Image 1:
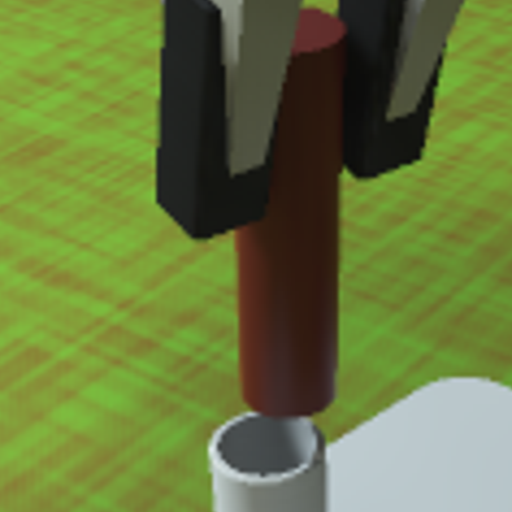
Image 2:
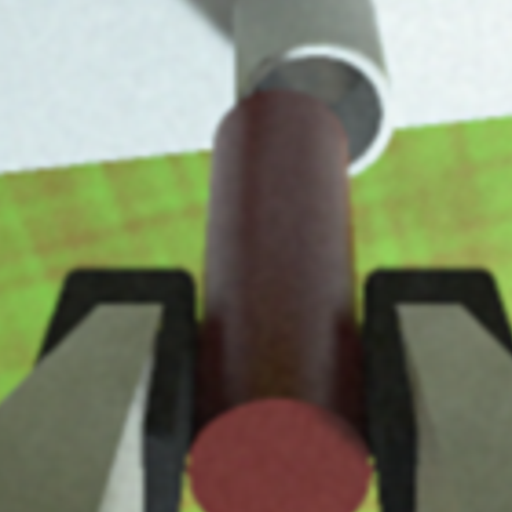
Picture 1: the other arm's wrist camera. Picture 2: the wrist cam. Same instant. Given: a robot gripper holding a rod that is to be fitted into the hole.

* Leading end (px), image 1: (288, 389)
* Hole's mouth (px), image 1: (267, 444)
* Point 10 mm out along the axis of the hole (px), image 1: (263, 389)
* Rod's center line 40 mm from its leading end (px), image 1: (287, 134)
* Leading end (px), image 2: (279, 150)
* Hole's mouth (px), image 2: (315, 116)
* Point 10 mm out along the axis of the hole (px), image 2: (319, 162)
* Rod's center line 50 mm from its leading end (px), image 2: (279, 444)
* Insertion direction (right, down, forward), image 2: [-0.03, -0.57, 0.82]
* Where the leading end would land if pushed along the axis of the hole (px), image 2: (277, 113)
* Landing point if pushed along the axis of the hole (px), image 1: (291, 434)
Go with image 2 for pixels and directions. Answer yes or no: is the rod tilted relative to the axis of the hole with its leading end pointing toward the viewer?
No
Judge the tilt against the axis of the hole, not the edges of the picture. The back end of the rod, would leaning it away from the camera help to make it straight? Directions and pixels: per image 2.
Yes
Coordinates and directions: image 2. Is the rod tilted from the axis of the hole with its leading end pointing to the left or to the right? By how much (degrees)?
Right, 2°
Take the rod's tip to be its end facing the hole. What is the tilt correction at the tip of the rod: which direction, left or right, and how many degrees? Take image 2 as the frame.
Left, 2°
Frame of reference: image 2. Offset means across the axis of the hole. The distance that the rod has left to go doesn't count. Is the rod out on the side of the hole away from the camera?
No
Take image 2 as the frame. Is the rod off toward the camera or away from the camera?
toward the camera
